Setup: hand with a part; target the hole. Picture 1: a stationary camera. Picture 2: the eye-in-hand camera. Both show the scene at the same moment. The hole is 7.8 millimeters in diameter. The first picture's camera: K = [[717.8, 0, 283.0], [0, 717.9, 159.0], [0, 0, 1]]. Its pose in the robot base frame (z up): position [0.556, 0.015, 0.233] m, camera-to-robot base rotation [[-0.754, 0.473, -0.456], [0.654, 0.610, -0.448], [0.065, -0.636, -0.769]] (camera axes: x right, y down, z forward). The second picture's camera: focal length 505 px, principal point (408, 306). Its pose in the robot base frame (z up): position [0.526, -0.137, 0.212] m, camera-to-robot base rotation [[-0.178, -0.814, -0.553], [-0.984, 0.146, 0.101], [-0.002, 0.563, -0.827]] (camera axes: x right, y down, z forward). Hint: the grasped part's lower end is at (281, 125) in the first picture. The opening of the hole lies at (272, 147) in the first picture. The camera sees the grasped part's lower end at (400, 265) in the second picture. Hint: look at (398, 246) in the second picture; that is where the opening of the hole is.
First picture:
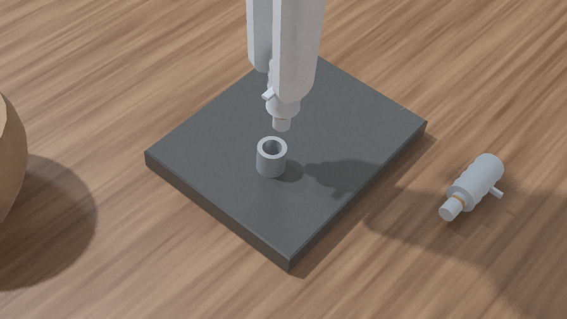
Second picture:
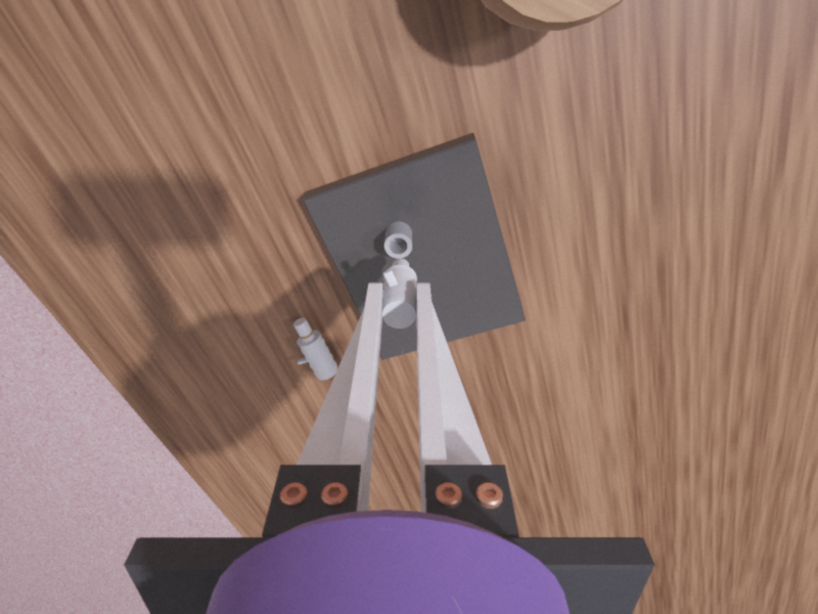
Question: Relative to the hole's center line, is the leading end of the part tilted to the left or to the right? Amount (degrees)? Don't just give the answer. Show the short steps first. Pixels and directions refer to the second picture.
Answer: Leading end at (400, 265)
30 mm back along its center line: (399, 306)
If it were straight, that would be at (399, 306)
The difference has a component of 0.0 px to the right
At about 2.77 px/mm, that's 0.0 / 2.77 = 0.0 mm
Its rear end leans asin(0.0 / 30) = 0° that way
Final answer: 0°
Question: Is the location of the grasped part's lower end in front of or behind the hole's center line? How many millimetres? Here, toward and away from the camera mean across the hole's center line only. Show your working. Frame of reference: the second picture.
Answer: The second picture: leading end at (400, 265), hole at (398, 246)
The first picture: leading end at (281, 125), hole at (272, 147)
Let g be the gap along the axis, d the offset away from the second picture's camera, and s the offset to the right in the second picture
s ≈ 1.3 mm
In the second picture it looks 7.8 mm out along the axis: 0.46 g + 0.89 d - 0.01 s = 7.8
In the first picture it looks 8.5 mm out along the axis: 0.65 g + 0.39 d + 0.65 s = 8.5
Solving: g = 9.4 mm, d = 3.9 mm
Final answer: Behind, 3.9 mm
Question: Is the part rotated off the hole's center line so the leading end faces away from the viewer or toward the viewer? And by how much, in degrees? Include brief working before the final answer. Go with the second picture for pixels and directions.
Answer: If it were straight, the part would be seen about 30° from end-on
It's seen about 30° from end-on
Its rear end leans 30 - 30 = 0°
Final answer: 0°
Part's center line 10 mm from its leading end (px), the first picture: (282, 107)
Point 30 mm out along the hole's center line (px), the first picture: (276, 92)
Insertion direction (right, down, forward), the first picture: [-0.07, 0.64, 0.77]
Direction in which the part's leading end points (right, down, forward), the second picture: [0.00, -0.56, 0.83]
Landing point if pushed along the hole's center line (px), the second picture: (401, 254)
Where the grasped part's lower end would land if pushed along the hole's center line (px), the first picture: (279, 141)
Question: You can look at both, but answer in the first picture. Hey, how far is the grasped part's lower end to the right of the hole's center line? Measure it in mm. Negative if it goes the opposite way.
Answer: 2.7
